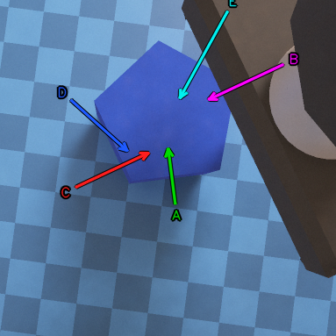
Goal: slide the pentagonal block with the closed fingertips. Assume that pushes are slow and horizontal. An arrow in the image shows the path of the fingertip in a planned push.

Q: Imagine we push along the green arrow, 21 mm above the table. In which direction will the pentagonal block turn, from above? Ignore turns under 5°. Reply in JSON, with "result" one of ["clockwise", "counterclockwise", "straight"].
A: {"result": "straight"}
